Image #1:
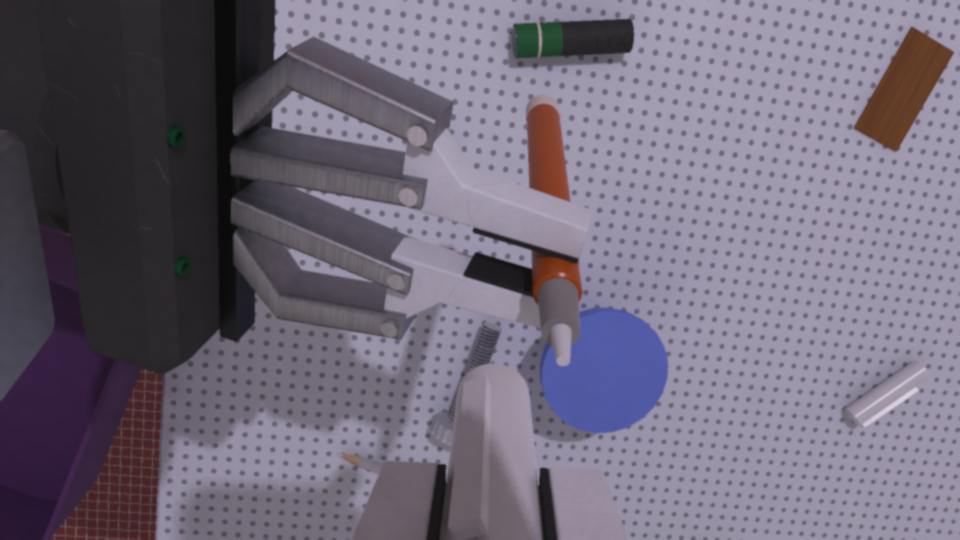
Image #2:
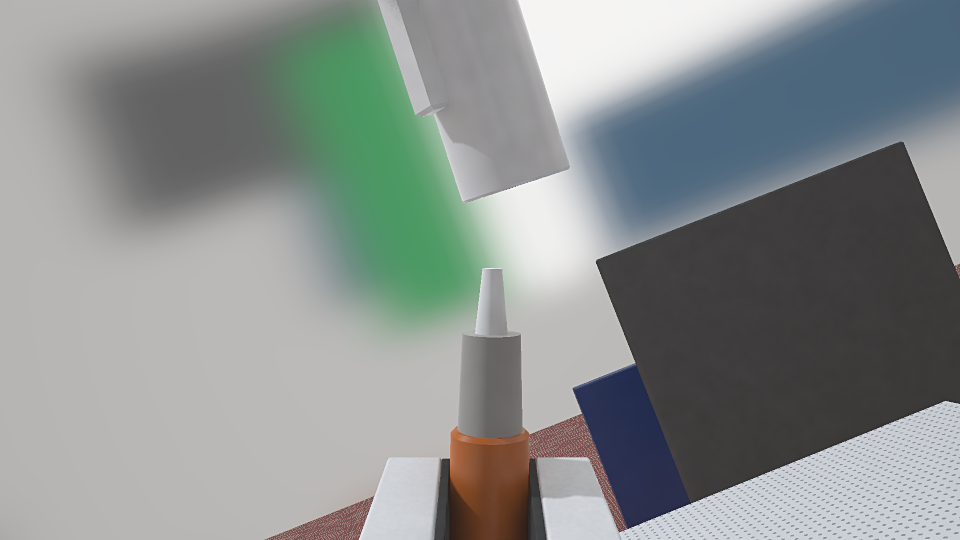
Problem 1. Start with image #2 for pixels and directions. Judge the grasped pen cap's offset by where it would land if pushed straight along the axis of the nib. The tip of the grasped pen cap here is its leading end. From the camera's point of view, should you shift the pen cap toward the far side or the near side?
The far side
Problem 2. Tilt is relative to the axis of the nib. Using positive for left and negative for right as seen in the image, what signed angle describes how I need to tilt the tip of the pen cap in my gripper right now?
19°
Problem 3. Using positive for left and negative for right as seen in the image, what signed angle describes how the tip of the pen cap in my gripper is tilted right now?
-19°
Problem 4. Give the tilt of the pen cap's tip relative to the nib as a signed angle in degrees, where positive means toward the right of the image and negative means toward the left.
+19°
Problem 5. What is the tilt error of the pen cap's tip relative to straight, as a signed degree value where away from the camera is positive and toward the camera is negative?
+3°
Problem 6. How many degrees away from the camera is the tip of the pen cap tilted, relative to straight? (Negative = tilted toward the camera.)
3°
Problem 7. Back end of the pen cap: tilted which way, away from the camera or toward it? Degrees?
Toward the camera, 3°
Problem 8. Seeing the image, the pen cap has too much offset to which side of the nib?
The right
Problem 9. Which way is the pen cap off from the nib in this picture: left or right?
right
